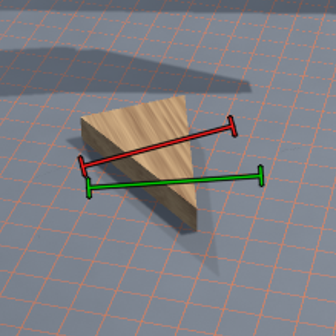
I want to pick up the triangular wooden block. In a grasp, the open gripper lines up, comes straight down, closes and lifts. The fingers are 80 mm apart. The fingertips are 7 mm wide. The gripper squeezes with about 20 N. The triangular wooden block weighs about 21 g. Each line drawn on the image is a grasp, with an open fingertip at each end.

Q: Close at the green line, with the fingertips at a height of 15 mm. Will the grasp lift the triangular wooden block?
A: No
